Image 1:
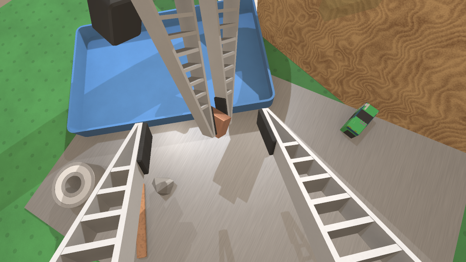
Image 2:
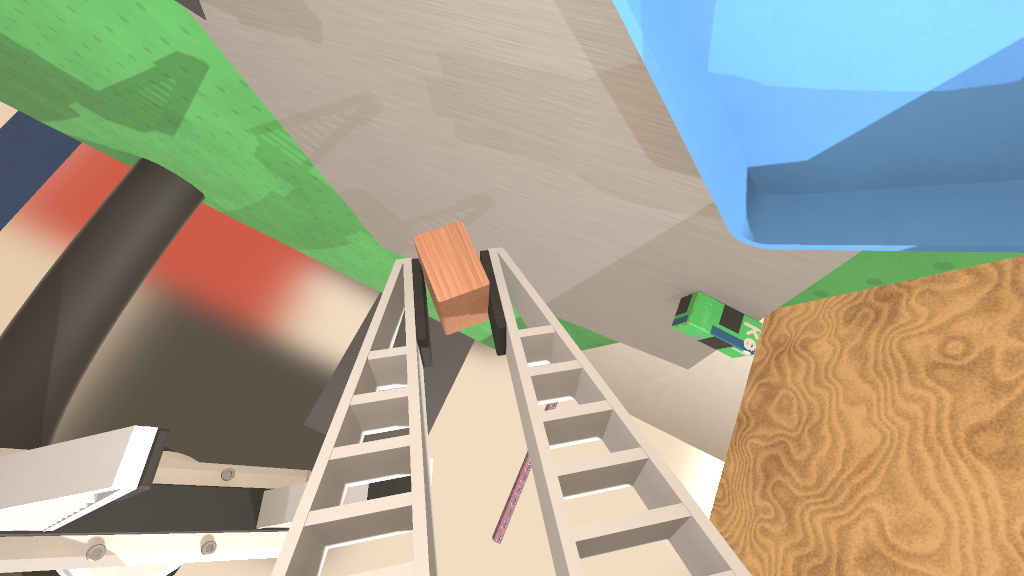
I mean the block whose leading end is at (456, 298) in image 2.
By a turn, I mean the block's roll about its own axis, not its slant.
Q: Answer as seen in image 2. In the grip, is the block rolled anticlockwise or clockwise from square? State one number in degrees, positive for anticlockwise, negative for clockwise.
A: +13.0

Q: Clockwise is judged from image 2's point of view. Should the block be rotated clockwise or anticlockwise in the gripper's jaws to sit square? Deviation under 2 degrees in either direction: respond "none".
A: clockwise
